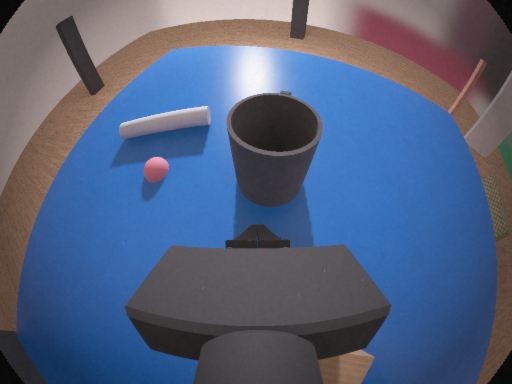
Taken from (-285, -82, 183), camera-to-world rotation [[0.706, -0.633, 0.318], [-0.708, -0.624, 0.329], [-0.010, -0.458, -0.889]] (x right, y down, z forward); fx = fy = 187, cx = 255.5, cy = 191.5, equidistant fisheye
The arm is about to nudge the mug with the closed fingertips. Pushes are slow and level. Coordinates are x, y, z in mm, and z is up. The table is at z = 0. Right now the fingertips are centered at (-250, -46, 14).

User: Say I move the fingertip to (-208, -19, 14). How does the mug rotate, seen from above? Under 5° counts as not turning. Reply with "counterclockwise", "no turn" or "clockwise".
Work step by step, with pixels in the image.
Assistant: The push goes from (257, 227) to (267, 181).
In the image, it goes mostly up.
The center of mass is at (273, 152). Projected to the push's height, it's at (271, 165).
The push's line passes through the center of mass.
Pushing up, through the center of mass, slides it with almost no turn.
Answer: no turn

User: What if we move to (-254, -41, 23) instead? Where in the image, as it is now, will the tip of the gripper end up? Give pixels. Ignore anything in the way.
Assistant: (250, 223)

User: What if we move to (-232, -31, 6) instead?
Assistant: (259, 207)

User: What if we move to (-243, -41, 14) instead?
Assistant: (258, 218)

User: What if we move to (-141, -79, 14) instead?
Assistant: (345, 178)

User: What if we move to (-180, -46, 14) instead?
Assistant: (303, 181)

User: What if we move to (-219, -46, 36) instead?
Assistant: (282, 195)
